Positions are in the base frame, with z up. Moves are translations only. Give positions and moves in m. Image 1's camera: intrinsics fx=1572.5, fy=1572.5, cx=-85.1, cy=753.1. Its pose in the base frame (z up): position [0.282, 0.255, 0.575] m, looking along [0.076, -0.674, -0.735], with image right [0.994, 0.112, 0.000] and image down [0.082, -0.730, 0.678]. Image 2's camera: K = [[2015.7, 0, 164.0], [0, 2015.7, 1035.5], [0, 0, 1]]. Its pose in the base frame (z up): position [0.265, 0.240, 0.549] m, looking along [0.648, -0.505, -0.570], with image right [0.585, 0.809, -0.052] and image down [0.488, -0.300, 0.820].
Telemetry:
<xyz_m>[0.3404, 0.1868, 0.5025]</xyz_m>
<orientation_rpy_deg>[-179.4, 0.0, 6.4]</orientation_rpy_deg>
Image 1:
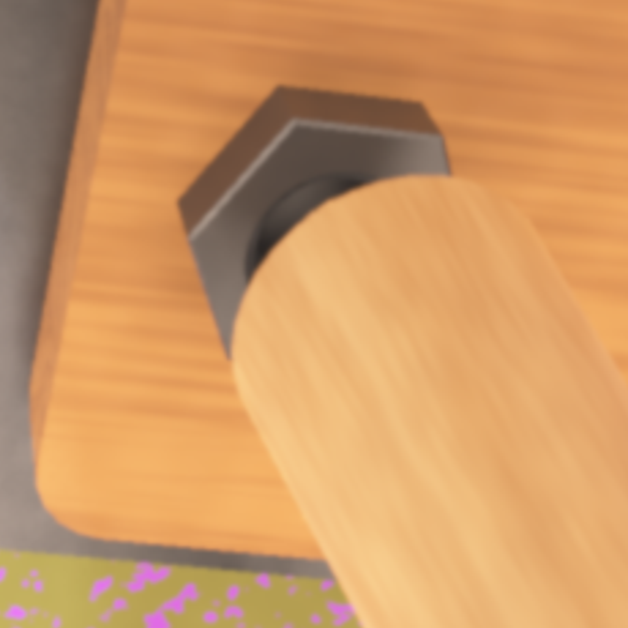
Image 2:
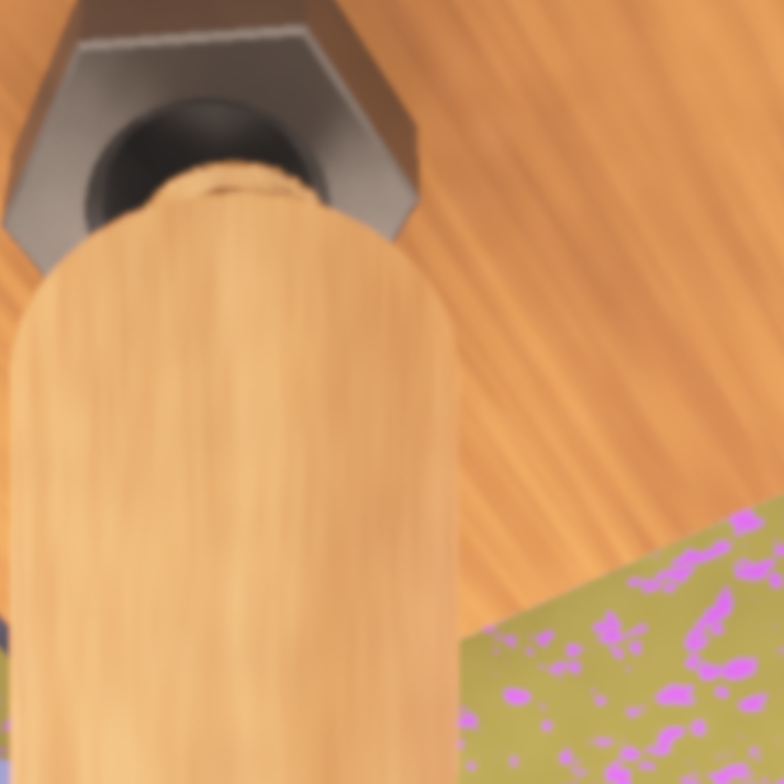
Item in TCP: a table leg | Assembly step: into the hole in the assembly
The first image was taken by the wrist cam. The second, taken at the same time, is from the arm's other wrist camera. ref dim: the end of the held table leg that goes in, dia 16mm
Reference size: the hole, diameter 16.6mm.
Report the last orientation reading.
[-179.4, 0.0, 6.4]
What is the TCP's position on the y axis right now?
0.1868 m
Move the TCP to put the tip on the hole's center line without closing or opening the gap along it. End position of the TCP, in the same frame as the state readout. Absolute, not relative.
[0.3406, 0.1839, 0.5025]
